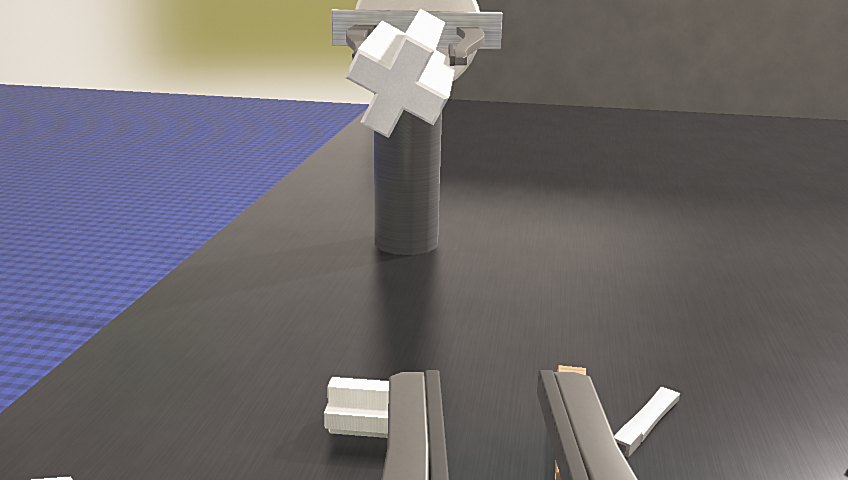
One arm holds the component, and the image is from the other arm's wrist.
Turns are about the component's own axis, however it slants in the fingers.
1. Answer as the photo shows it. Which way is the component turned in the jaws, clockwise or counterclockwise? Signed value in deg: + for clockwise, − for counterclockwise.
+27

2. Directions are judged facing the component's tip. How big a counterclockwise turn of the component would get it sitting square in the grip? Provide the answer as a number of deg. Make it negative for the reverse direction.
+27
